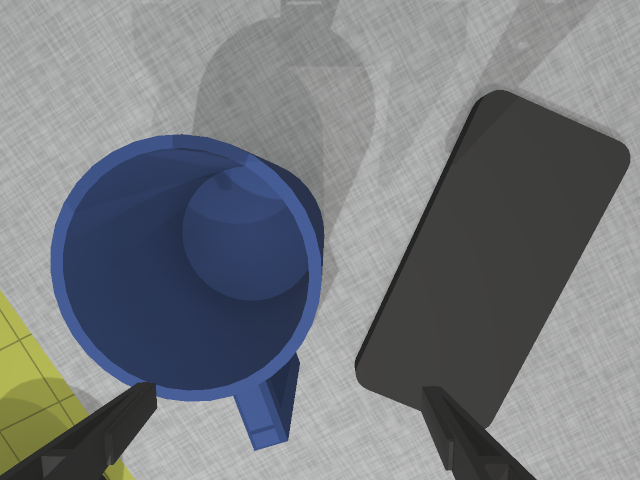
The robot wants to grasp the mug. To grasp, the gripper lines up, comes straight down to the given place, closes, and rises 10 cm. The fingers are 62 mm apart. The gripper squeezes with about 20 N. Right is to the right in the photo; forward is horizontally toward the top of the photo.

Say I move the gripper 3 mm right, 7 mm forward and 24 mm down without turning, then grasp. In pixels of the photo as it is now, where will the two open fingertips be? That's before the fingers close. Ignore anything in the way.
(201, 329) and (411, 331)

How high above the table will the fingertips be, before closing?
84 mm

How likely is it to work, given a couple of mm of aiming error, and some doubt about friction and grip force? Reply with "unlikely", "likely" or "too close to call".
likely
